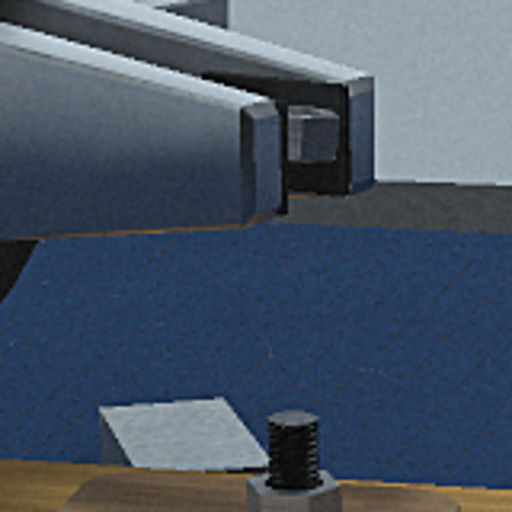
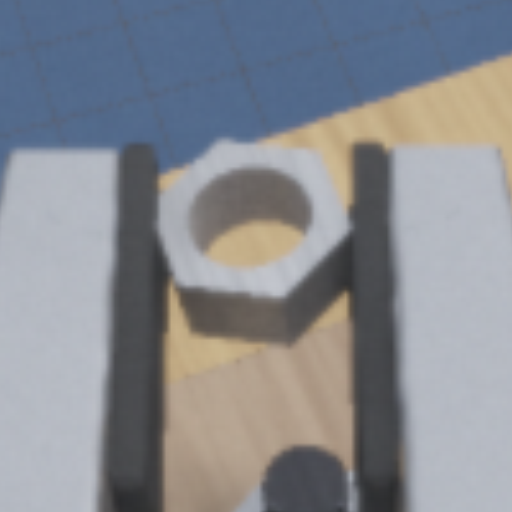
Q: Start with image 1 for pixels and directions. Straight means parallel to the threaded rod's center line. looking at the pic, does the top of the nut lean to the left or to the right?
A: right

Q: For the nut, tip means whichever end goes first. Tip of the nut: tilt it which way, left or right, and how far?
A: 6° to the right

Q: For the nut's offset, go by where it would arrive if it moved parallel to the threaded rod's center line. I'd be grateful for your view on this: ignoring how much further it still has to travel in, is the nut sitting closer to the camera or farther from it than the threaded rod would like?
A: farther

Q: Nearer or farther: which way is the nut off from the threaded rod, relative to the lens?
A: Farther

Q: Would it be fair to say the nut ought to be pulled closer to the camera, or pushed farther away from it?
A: pulled
